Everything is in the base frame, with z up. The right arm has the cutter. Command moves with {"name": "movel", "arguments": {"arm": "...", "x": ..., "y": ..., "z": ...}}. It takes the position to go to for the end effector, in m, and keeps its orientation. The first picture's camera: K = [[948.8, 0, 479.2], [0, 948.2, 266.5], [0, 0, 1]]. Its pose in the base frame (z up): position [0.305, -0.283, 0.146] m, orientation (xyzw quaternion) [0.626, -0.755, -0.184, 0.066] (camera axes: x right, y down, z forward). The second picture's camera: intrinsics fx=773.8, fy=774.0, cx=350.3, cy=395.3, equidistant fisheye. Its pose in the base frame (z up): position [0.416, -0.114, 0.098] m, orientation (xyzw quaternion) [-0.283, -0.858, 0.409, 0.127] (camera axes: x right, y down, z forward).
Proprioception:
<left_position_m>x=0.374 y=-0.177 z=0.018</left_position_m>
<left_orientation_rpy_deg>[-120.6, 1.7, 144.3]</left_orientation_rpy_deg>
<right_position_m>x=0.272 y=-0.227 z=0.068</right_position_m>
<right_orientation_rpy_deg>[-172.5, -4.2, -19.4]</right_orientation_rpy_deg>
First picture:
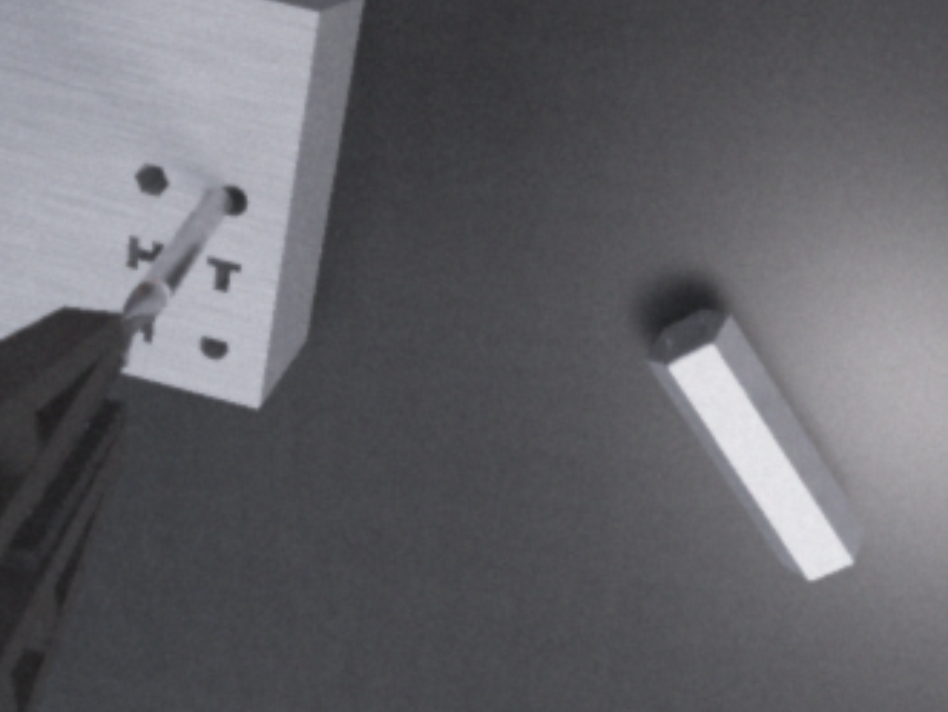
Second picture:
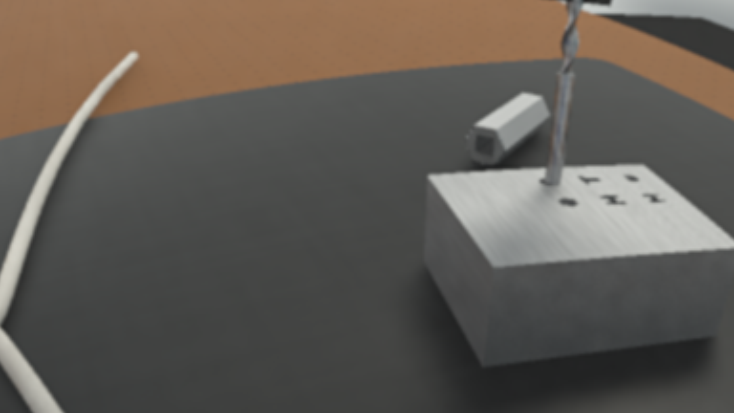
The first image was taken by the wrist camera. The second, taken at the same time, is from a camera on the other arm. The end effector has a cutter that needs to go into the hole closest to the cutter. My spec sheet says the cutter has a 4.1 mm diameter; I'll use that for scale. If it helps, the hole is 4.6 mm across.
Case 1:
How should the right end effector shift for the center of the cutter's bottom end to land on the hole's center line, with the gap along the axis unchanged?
{"name": "movel", "arguments": {"arm": "right", "x": 0.271, "y": -0.229, "z": 0.068}}

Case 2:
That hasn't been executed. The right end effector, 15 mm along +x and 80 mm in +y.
{"name": "movel", "arguments": {"arm": "right", "x": 0.287, "y": -0.147, "z": 0.068}}
